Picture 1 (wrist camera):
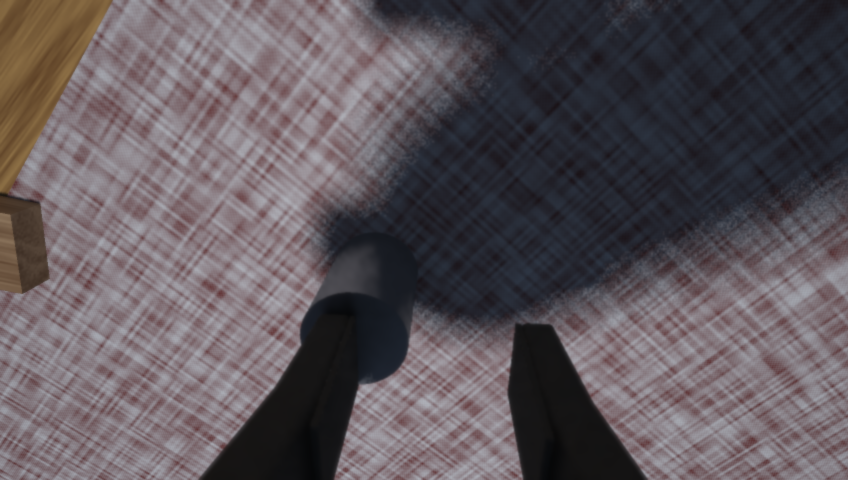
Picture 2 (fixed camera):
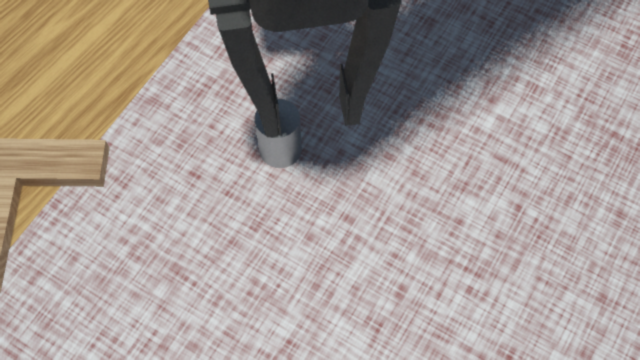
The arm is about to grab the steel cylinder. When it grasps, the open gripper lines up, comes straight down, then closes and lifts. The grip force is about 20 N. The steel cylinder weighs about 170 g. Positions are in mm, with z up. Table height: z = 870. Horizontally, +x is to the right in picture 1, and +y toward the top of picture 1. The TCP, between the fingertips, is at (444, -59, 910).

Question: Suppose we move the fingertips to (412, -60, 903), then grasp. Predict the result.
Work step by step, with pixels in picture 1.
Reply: Open fingertips: (240, 334) and (381, 341)
Their height above the table: 33 mm
Way in: a finger hits the steel cylinder at (383, 377).
Answer: A finger hits the steel cylinder on the way in.

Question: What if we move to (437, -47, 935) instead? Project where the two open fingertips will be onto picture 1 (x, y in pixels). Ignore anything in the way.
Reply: (289, 383) and (494, 393)

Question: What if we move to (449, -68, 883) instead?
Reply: (392, 324) and (513, 329)

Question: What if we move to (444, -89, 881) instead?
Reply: (378, 374) and (492, 379)

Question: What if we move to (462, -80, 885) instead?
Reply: (434, 360) and (554, 366)
